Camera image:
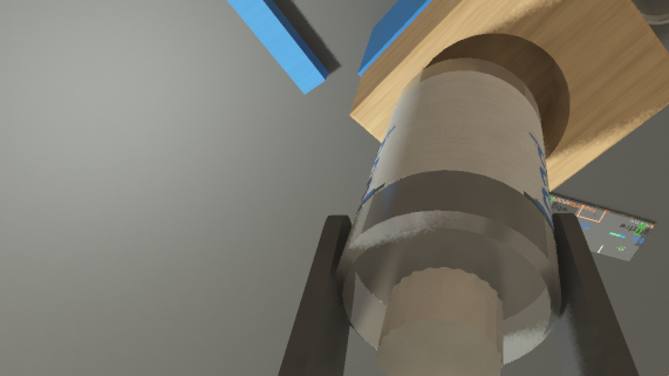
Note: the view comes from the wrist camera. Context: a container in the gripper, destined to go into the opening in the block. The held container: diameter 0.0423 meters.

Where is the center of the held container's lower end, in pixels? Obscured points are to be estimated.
(466, 127)
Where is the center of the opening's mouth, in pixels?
(489, 115)
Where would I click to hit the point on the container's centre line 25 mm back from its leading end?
(460, 174)
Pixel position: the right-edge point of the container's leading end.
(533, 119)
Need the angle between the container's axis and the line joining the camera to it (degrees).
27.6
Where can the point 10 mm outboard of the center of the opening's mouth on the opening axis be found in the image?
(492, 130)
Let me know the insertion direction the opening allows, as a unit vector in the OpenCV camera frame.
[-0.01, -0.60, 0.80]
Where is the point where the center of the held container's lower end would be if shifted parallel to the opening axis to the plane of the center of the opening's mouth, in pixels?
(465, 124)
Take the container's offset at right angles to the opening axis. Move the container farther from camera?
No
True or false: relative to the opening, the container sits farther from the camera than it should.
True
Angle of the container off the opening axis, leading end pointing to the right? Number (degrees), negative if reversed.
+5.9
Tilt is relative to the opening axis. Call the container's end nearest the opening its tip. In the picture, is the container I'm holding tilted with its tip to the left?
No
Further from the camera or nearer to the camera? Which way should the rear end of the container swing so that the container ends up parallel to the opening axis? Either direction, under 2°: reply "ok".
ok
